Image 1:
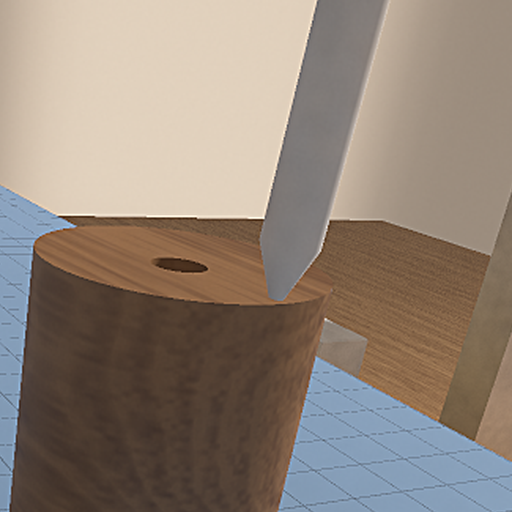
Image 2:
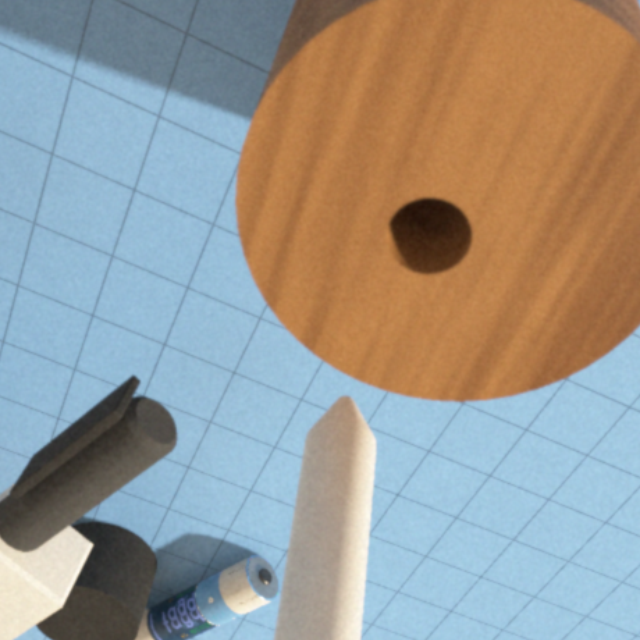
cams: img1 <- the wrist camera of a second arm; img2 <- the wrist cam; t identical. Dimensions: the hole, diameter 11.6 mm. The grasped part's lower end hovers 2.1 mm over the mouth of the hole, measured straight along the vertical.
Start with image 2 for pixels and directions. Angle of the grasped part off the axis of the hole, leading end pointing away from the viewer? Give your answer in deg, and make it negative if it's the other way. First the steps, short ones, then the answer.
If it were straight, the grasped part would be seen about 39° from end-on
It's seen about 42° from end-on
Its rear end leans 42 - 39 = 3° away from the viewer, so its leading end points toward the viewer
Answer: -3
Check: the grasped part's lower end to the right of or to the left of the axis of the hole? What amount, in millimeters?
left, 9.8 mm
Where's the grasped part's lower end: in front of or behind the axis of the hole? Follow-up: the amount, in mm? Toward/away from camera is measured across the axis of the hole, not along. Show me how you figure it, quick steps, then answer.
Image 2: leading end at (345,401), hole at (428,237)
Image 1: leading end at (276,298), hole at (178,265)
Let g be the gap along the axis, d the offset away from image 2's camera, and s the offset to the right in image 2
s ≈ -9.8 mm
In image 2 it looks 24.7 mm out along the axis: 0.49 g + 0.87 d + 0.07 s = 24.7
In image 1 it looks -3.3 mm out along the axis: 0.97 g - 0.13 d + 0.18 s = -3.3
Solving: g = 2.2 mm, d = 28.0 mm
Answer: behind, 28.0 mm
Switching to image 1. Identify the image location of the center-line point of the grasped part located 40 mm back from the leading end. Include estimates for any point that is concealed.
(341,44)
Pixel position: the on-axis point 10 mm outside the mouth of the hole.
(187,213)
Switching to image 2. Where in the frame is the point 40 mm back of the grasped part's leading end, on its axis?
(319,615)
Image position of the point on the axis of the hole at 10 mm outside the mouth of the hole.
(427,276)
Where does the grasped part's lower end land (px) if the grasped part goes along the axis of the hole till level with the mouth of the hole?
(346,393)
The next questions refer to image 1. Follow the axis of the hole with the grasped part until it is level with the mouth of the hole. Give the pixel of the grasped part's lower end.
(273,310)
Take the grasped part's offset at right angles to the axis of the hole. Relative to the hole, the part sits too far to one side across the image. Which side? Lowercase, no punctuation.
right
